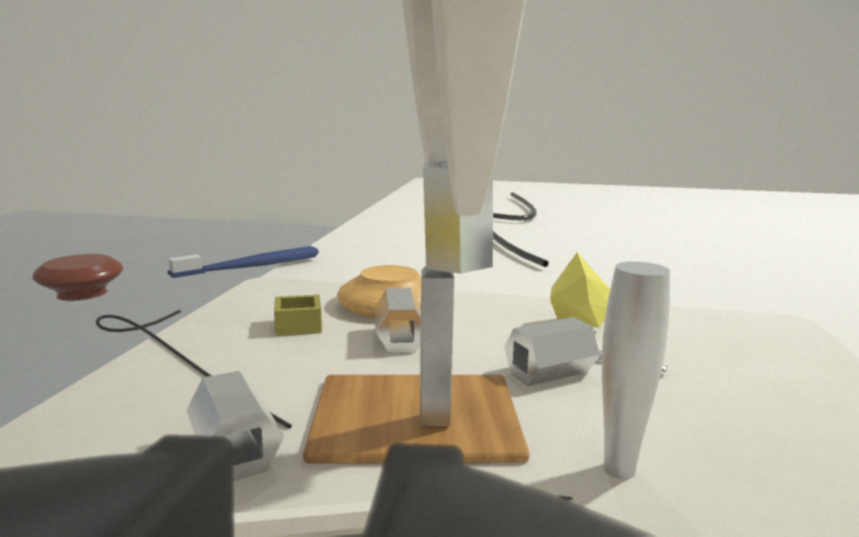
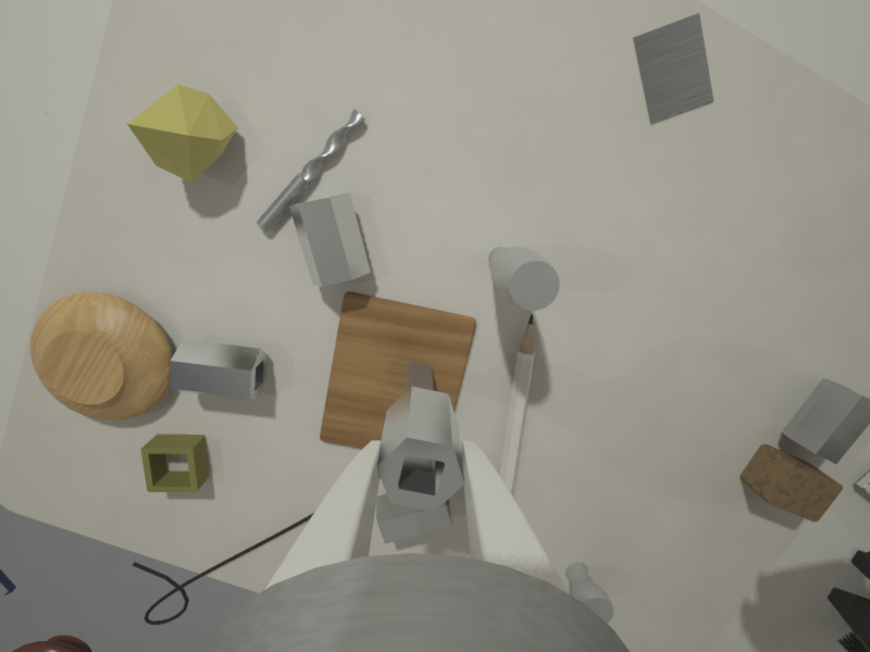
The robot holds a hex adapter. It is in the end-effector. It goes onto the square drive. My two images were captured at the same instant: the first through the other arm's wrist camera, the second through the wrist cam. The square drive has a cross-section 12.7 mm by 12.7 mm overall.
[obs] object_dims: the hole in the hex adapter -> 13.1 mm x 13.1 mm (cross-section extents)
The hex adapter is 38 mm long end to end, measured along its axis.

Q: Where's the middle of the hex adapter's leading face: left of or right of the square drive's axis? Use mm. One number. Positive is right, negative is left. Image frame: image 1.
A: +8.0
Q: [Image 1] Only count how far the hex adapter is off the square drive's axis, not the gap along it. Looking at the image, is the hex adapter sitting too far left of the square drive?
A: No
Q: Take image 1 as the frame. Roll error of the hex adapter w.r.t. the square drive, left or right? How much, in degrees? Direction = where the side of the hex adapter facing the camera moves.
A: left, 1°
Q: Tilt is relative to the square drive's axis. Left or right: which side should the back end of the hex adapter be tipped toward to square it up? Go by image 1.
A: Right
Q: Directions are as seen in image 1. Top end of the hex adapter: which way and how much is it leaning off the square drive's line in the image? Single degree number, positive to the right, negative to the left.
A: -2°
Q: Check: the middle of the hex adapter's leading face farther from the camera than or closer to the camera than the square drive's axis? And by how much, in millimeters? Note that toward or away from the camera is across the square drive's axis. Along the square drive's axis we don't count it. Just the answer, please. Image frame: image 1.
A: closer, 0.3 mm
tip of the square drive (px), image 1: [437, 269]
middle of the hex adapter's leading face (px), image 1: [458, 263]
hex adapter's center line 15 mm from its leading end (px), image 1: [457, 225]
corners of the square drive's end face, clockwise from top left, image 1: [423, 265], [450, 266], [451, 273], [424, 273]
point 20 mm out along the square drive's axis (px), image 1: [438, 219]
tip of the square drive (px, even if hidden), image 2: [416, 432]
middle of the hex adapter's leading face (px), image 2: [422, 418]
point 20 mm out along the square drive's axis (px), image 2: [416, 457]
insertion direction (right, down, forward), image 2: [-0.04, -0.28, 0.96]
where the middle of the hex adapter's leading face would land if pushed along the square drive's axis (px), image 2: [422, 415]
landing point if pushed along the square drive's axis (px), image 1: [458, 270]
